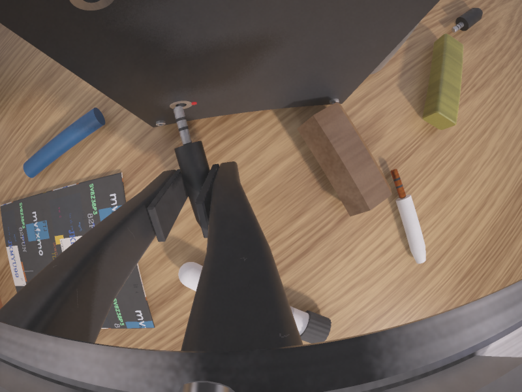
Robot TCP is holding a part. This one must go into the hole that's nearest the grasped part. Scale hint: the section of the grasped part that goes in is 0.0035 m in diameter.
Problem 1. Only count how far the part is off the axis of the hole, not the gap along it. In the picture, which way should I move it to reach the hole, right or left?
right
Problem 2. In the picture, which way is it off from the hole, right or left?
left
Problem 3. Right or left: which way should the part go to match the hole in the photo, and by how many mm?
Right, 1 mm
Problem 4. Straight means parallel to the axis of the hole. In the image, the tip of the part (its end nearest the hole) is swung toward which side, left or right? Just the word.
left
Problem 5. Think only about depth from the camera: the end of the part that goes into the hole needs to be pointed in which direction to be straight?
Away from the camera
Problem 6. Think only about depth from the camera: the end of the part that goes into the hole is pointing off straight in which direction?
Toward the camera
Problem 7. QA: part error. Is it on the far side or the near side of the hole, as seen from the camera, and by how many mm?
Near side, 2 mm
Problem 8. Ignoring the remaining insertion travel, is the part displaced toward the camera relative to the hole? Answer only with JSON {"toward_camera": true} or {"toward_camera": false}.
{"toward_camera": true}
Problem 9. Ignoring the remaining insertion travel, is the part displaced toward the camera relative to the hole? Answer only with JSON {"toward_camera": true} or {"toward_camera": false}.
{"toward_camera": true}
